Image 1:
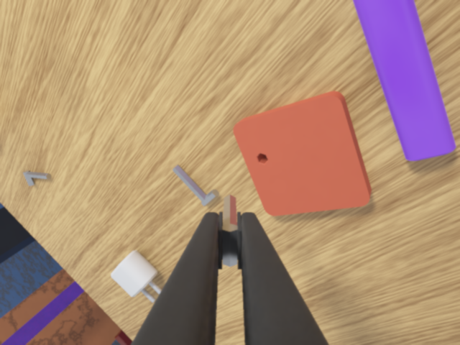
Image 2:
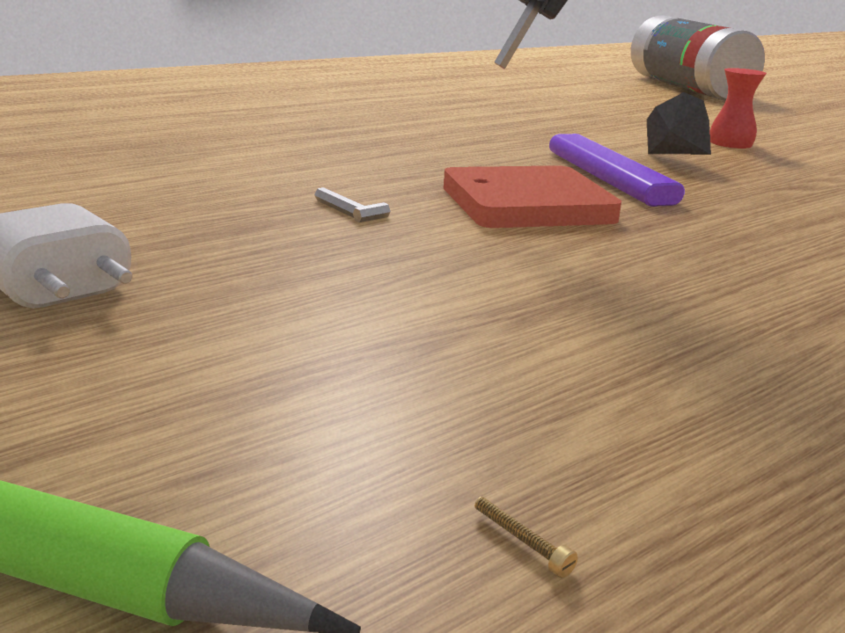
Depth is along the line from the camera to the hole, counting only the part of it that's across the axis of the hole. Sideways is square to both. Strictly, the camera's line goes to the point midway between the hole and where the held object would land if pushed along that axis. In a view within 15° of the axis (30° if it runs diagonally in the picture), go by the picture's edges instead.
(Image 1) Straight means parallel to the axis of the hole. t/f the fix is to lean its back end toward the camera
false
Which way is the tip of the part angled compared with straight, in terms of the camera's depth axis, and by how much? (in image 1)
Away from the camera, 24°
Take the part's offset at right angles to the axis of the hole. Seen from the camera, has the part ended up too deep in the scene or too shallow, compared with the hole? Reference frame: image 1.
Too shallow
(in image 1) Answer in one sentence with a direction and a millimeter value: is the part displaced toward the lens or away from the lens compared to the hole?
It is displaced 4 mm toward the lens.
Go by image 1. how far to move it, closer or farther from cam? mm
farther, 4 mm
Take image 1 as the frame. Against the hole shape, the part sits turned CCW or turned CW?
CW
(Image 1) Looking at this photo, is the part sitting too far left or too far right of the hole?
It's sitting too far right.
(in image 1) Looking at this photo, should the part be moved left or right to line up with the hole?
It should be moved left.
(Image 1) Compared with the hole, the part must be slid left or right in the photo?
Left
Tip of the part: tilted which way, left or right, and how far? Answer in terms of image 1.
15° to the left
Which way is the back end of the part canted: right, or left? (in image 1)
It's canted right.
